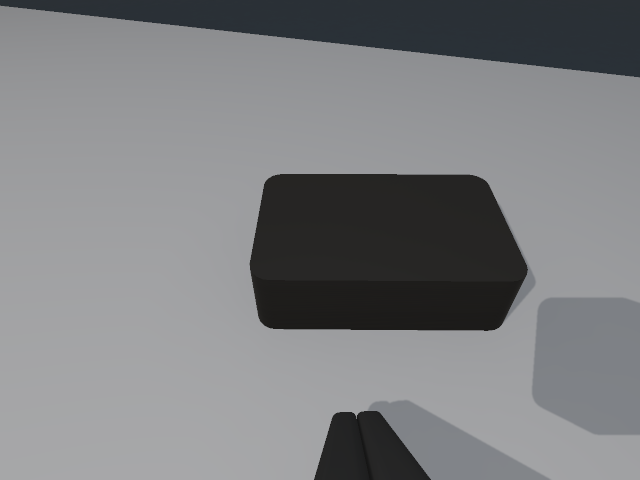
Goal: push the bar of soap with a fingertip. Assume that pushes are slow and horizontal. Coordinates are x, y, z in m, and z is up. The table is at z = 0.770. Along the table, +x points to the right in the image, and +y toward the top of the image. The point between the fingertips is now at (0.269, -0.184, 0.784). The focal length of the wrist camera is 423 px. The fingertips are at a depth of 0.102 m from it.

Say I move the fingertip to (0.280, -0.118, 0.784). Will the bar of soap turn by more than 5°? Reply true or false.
false

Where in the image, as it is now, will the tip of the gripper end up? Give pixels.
(378, 239)

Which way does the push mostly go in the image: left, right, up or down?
up

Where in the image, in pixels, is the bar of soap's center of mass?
(378, 246)
